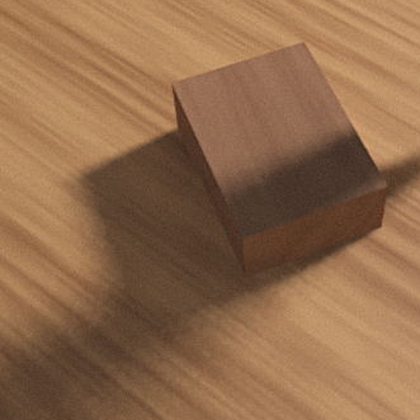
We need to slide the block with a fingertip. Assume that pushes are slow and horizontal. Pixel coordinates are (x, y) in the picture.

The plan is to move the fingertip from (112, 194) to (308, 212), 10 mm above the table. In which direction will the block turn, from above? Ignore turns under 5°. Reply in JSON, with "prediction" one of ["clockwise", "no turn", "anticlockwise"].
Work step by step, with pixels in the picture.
In the picture, it goes mostly right.
The center of mass is at (276, 154).
The push's line passes below the center of mass.
Pushing right, below the center of mass, turns it counterclockwise.
Answer: {"prediction": "anticlockwise"}
